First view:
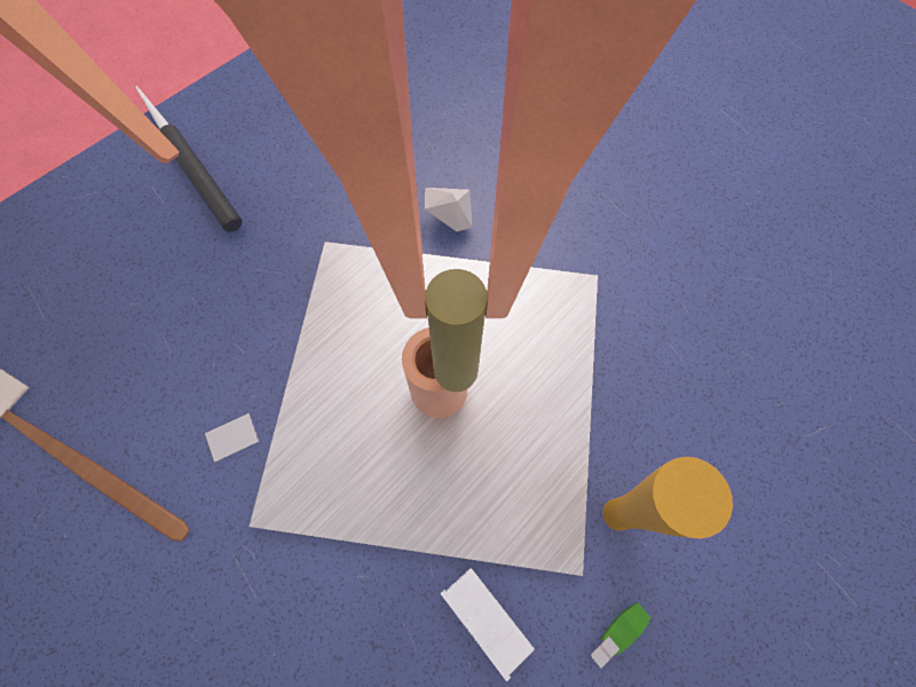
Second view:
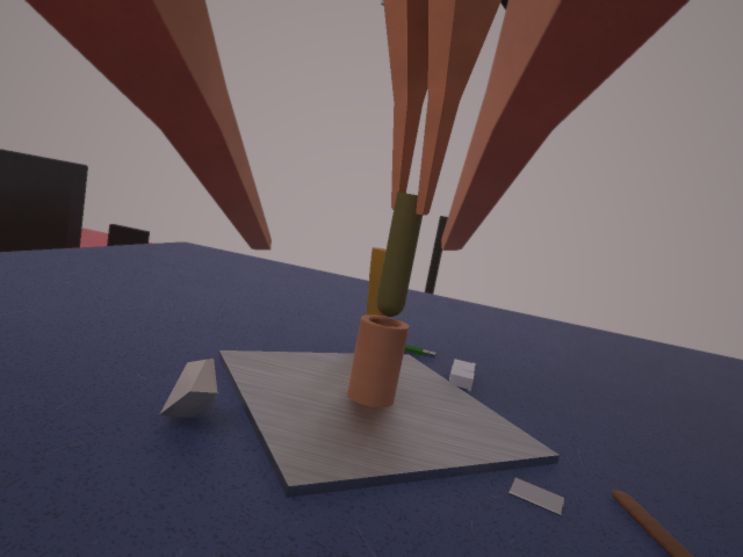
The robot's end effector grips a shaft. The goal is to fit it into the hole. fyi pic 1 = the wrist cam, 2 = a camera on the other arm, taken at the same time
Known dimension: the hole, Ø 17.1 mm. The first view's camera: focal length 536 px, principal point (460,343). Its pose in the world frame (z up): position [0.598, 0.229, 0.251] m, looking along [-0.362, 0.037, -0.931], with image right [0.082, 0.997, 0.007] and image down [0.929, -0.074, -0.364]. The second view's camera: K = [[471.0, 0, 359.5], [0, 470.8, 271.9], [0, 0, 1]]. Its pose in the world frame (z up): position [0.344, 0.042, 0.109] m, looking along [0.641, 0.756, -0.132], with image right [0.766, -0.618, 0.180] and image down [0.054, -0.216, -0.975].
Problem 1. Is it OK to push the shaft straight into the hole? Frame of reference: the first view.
No. Move the shaft 7.6 mm to the left and 8.6 mm away from the viewer. Then guide it straight in.
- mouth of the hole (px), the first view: (435,358)
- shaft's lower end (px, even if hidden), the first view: (456,376)
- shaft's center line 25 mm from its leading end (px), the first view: (456,354)
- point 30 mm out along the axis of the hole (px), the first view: (432,328)
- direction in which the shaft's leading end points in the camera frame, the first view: [-0.01, 0.36, 0.93]
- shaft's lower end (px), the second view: (388,315)
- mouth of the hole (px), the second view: (385,321)
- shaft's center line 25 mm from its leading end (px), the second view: (396,274)
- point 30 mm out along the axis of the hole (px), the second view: (395,269)
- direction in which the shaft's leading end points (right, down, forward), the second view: [-0.18, 0.97, 0.13]
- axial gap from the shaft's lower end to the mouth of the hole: 1.1 mm
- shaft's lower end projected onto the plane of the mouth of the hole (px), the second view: (387,317)
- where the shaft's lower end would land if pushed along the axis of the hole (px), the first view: (456,377)
